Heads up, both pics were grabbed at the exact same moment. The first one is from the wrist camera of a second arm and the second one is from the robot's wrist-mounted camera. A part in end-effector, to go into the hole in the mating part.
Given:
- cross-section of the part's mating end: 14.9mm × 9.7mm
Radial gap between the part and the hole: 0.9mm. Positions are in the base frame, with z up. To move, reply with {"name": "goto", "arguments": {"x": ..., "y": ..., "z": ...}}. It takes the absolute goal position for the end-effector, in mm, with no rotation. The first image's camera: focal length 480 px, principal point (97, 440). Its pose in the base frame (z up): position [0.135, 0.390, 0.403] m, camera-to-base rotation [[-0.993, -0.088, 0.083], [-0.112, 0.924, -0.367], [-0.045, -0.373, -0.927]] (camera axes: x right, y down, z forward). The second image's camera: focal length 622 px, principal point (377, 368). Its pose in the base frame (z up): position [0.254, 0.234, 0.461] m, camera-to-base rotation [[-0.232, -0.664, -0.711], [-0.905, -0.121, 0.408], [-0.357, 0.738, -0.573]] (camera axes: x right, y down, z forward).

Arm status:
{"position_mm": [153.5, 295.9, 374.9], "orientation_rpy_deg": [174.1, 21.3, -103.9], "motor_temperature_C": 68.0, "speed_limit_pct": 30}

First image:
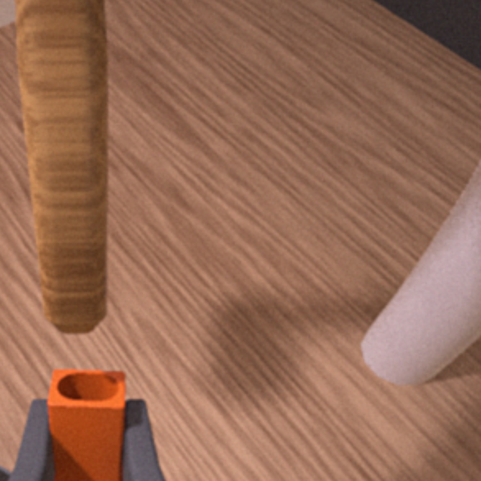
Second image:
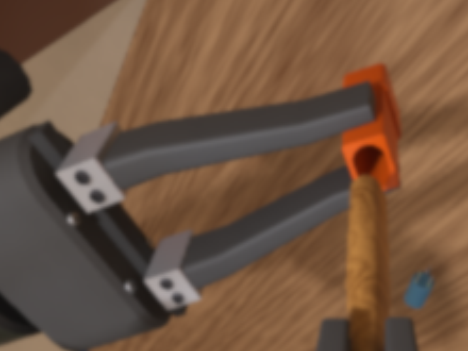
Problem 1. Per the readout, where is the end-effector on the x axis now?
153.5

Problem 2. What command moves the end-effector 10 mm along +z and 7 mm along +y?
{"name": "goto", "arguments": {"x": 153.5, "y": 302.9, "z": 384.9}}

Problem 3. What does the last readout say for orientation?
[174.1, 21.3, -103.9]

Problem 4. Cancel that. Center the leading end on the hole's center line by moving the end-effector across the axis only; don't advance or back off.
{"name": "goto", "arguments": {"x": 151.0, "y": 295.7, "z": 374.8}}
